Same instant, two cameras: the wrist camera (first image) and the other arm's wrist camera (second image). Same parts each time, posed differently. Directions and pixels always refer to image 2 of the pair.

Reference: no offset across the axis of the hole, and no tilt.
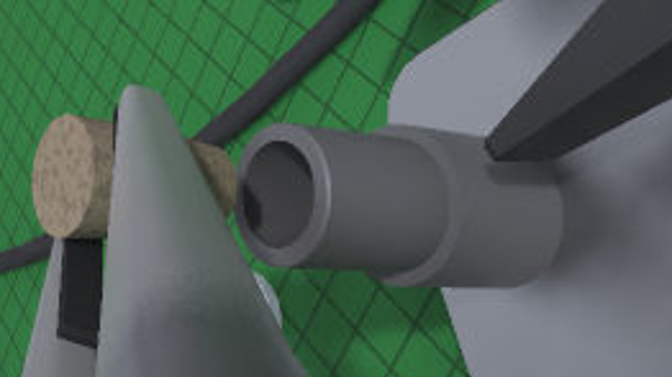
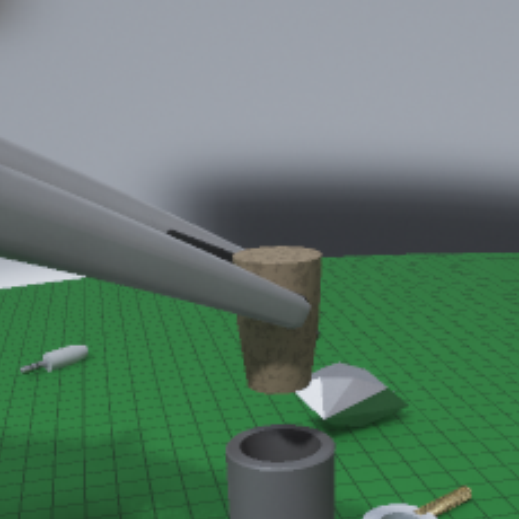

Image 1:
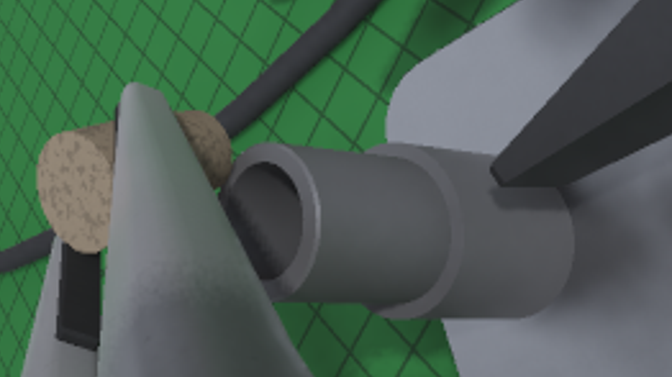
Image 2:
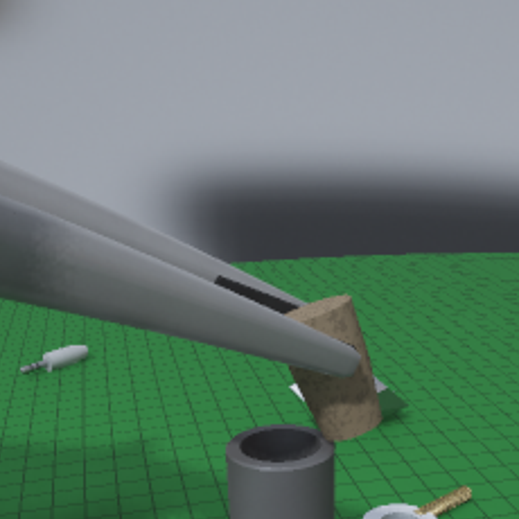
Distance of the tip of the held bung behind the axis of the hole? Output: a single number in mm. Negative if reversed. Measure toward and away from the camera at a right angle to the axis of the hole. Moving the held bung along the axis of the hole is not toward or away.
1.8
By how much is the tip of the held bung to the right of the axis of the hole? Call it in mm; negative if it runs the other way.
12.8
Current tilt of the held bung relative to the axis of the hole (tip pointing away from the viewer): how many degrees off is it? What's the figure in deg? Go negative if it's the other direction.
-4

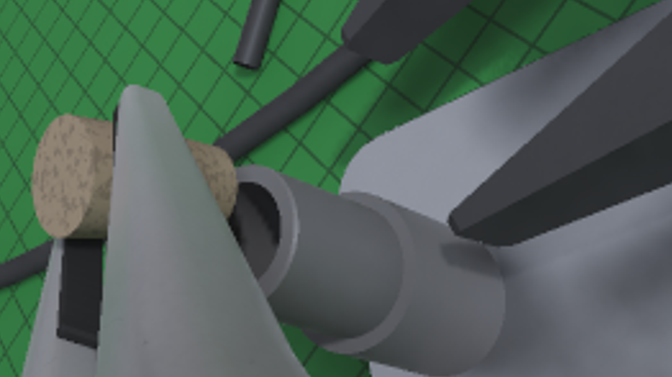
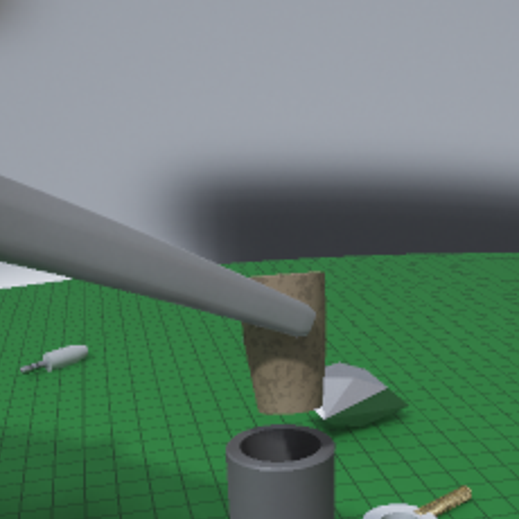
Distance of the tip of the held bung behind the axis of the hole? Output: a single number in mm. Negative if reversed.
-4.2
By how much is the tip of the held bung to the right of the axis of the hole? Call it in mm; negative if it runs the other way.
1.8
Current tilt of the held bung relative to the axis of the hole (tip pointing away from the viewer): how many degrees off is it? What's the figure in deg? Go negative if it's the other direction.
-12
